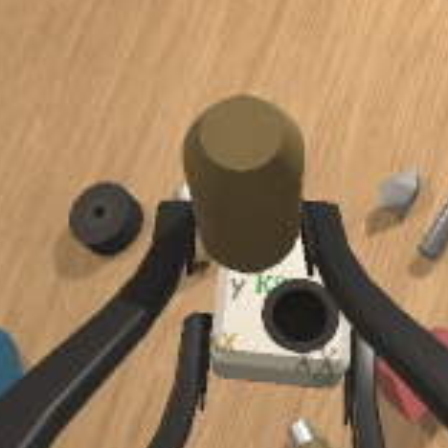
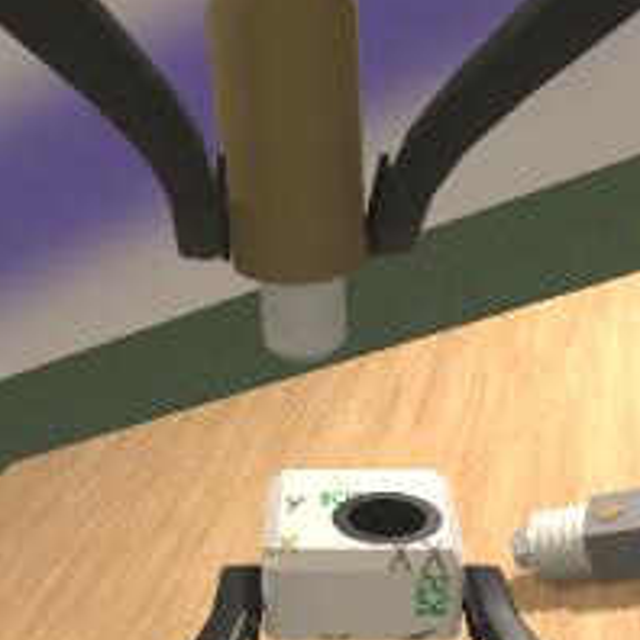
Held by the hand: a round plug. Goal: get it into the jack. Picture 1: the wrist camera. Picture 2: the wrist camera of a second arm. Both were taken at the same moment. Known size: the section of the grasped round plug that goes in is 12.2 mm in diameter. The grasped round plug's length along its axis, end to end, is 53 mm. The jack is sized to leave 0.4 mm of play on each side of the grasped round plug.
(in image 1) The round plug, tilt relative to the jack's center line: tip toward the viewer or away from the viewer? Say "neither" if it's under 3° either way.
Away
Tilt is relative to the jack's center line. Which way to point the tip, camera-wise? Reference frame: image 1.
Toward the camera.
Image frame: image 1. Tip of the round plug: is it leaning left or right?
Right.
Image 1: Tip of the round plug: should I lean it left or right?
Left.
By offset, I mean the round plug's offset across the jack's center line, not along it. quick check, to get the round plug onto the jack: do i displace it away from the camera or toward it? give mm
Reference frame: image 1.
toward the camera, 2.4 mm
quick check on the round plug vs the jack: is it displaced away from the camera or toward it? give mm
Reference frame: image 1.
away from the camera, 2.4 mm
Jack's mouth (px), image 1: (300, 314)
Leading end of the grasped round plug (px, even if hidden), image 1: (250, 248)
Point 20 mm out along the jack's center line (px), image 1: (308, 283)
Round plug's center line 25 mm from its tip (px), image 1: (247, 203)
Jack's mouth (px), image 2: (387, 517)
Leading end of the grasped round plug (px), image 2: (306, 350)
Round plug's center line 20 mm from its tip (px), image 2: (296, 218)
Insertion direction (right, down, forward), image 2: [0.00, 0.87, 0.49]
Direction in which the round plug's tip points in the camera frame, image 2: [0.05, 0.82, 0.57]
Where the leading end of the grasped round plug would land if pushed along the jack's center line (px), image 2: (308, 507)
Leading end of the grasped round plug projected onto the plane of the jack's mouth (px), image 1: (246, 295)
